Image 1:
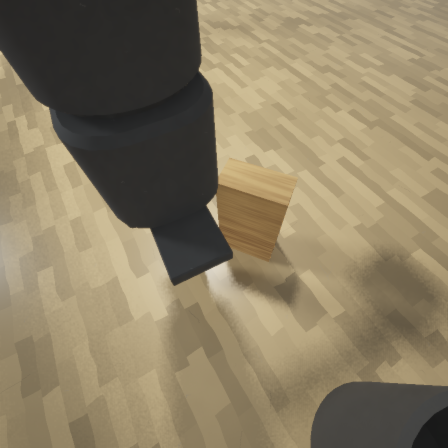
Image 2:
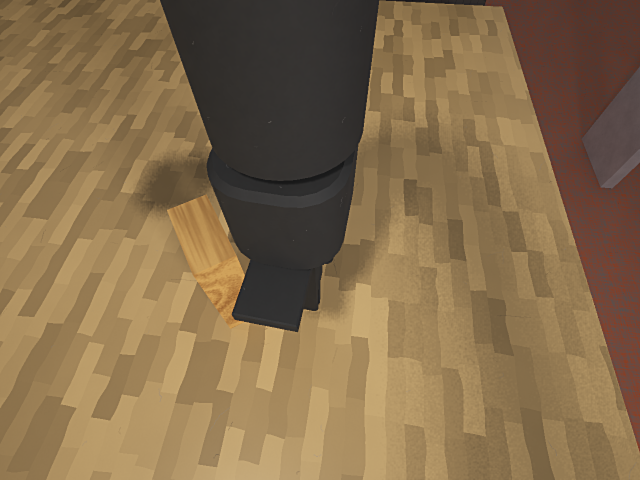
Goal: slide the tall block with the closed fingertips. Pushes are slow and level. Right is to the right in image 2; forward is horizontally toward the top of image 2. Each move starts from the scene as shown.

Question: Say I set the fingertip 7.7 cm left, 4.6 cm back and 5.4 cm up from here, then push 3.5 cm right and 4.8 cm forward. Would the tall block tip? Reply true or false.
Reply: true

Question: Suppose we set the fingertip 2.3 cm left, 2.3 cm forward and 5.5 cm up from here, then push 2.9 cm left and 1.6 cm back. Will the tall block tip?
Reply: Yes.
